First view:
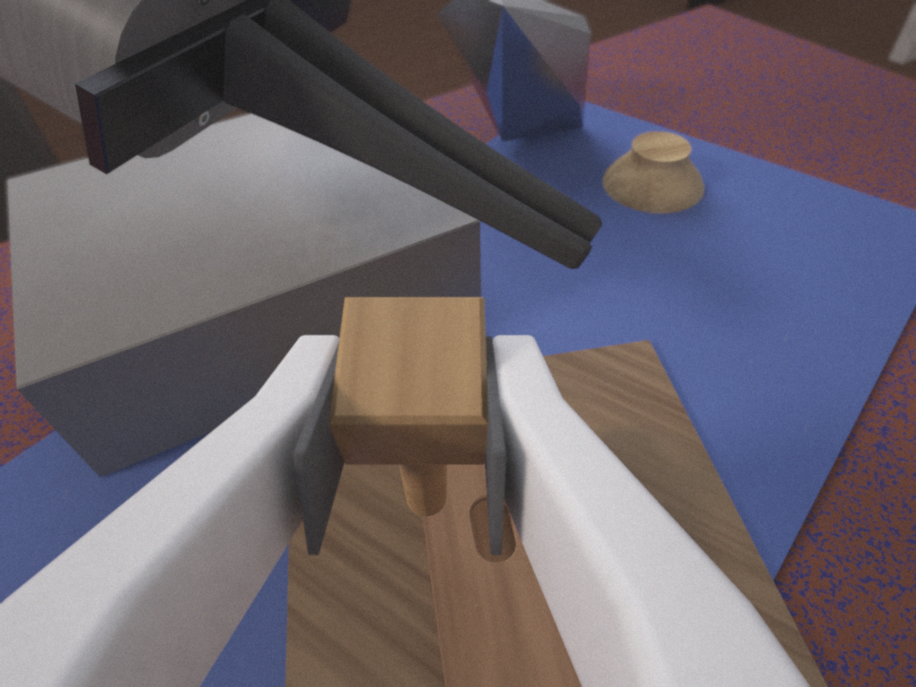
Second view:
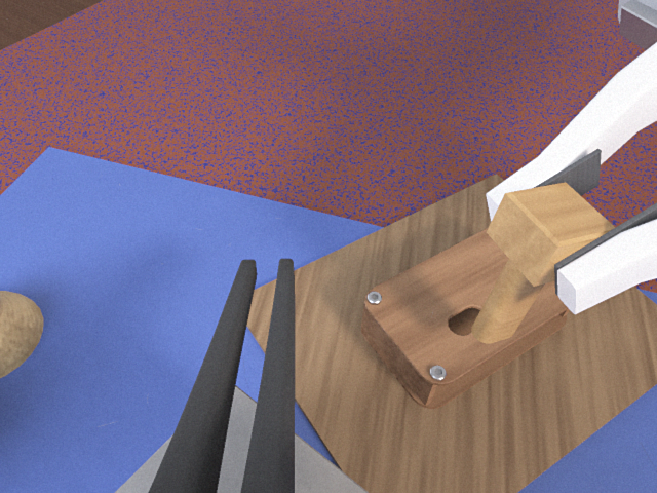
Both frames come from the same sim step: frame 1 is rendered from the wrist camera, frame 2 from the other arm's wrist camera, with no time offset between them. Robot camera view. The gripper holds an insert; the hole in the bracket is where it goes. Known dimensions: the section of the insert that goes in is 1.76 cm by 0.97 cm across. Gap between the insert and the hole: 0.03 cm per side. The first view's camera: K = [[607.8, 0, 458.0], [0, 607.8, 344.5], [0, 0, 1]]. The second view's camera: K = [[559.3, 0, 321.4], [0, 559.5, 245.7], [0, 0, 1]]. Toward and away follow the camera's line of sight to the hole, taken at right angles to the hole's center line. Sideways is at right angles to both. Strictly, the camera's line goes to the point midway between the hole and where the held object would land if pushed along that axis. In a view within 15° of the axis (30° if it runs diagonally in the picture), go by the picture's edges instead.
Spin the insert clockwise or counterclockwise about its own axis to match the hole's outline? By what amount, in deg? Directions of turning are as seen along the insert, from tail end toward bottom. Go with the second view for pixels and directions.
10° counterclockwise
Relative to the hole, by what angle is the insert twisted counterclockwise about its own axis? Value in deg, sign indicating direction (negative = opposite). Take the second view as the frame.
-10
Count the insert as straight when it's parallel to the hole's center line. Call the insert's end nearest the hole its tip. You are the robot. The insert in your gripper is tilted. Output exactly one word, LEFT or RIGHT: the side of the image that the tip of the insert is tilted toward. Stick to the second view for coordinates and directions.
LEFT
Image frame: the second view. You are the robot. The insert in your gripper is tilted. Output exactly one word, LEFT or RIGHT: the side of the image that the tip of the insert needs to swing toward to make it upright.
RIGHT
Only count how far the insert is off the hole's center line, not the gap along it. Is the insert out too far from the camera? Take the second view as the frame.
No
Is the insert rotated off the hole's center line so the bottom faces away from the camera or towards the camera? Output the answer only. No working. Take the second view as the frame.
towards
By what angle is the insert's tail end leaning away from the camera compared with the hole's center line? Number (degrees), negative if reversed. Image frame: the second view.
9
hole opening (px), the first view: [493, 527]
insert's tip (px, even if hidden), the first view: [427, 481]
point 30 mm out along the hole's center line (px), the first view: [493, 468]
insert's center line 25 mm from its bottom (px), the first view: [421, 439]
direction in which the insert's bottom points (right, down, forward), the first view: [0.00, 0.54, 0.84]
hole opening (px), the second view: [467, 319]
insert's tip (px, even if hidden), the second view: [492, 331]
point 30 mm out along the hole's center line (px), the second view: [485, 275]
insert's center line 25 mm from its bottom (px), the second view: [518, 286]
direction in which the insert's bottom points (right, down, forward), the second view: [-0.15, 0.72, 0.68]
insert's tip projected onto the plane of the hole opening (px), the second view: [481, 354]
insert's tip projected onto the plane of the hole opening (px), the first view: [432, 514]
